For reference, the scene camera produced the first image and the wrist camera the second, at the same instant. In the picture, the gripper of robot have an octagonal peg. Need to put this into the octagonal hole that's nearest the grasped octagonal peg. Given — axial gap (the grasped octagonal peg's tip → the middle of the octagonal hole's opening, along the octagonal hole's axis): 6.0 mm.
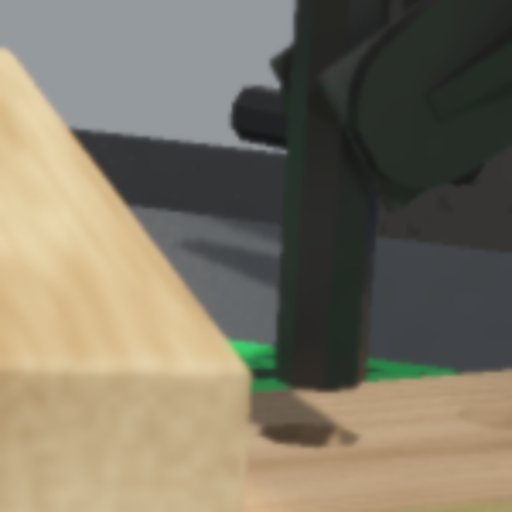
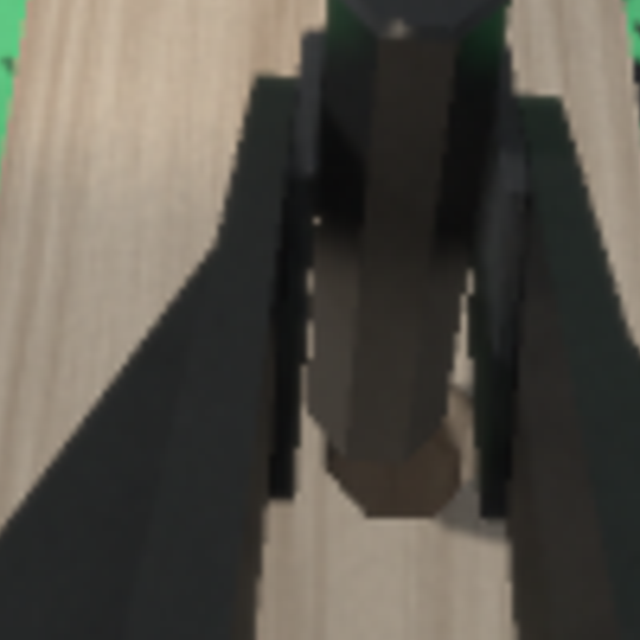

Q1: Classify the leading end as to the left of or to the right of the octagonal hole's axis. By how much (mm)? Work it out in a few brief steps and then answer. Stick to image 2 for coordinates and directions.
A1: Leading end at [376, 390], octagonal hole at [398, 433]
Gap along the axis ≈ 6.0 mm
Pushed straight in, it lands at [372, 430]
Its miss has a component of 26.5 px to the left
Scale that way ≈ 15.05 px/mm
Offset = 26.5 / 15.05 = 1.8 mm
=> 1.8 mm left
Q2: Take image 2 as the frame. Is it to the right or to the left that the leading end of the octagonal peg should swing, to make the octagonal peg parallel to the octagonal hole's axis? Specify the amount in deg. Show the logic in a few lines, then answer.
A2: Leading end at [376, 390]
30 mm back along its center line: [401, 145]
If it were straight, that would be at [401, 145]
The difference has a component of 0.0 px to the right
At about 18.39 px/mm, that's 0.0 / 18.39 = 0.0 mm
Its top leans asin(0.0 / 30) = 0° that way
=> 0°
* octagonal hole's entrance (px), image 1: [308, 435]
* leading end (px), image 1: [319, 383]
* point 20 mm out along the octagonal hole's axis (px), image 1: [320, 246]
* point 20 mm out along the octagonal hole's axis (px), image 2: [416, 289]
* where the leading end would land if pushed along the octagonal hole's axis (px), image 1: [316, 439]
